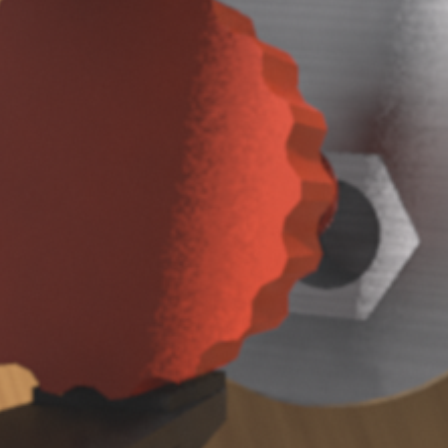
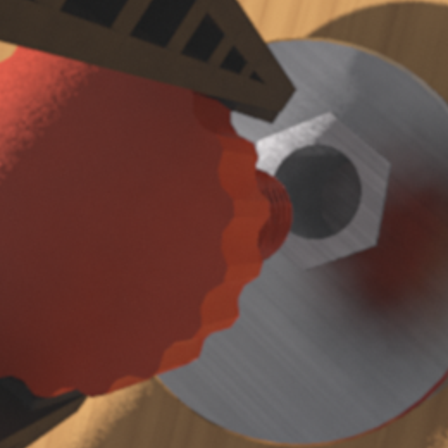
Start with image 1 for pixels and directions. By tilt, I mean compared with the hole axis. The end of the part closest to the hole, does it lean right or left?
It leans right.
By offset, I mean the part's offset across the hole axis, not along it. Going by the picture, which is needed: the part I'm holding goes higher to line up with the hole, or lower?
lower
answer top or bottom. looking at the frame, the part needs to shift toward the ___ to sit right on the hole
bottom
